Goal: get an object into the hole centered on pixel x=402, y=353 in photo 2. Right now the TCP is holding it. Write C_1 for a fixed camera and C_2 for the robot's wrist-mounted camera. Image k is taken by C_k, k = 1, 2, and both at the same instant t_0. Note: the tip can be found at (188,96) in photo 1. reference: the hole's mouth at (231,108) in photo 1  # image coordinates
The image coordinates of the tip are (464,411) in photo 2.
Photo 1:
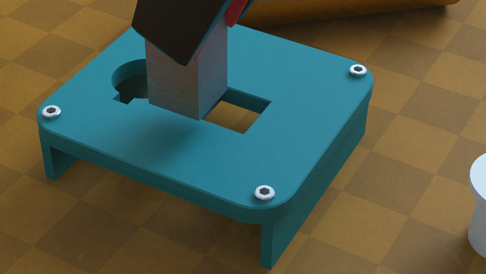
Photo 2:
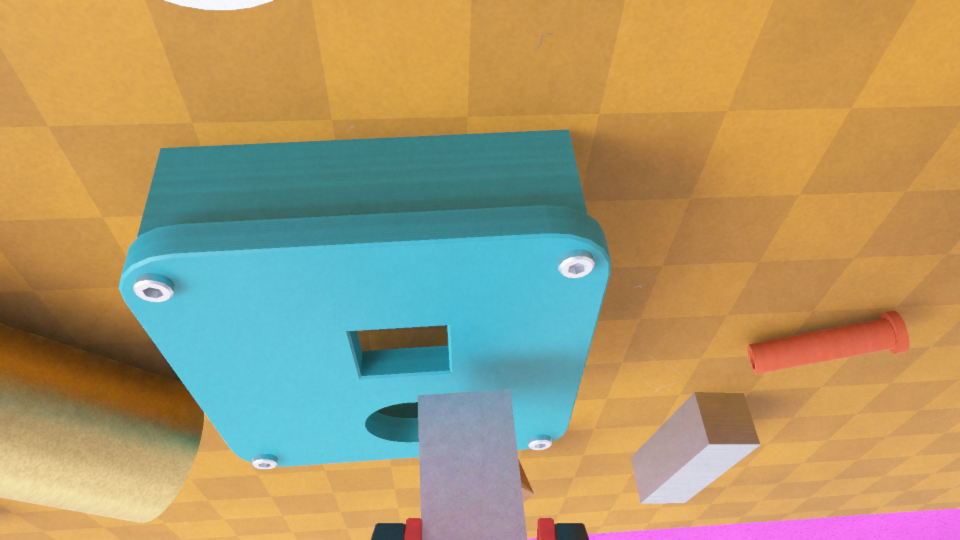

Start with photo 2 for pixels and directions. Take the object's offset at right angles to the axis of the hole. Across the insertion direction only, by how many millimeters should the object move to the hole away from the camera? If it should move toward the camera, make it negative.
-6.9 mm
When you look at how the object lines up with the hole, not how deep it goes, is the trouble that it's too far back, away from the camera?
Yes
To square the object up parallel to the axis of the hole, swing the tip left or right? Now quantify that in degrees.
0°
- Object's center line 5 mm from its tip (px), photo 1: (187,80)
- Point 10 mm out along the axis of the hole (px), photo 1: (232,76)
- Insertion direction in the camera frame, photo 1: [-0.01, 0.77, 0.64]
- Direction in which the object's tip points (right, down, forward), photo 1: [-0.02, 0.77, 0.64]
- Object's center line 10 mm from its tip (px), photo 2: (469,473)
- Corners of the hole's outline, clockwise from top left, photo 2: (349,332), (447,326), (450,372), (361,378)
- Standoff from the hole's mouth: 7.2 mm
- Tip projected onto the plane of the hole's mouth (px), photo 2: (462,371)
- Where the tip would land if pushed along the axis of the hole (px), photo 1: (189,119)
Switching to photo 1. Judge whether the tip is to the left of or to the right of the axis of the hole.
Left
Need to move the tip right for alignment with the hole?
Yes
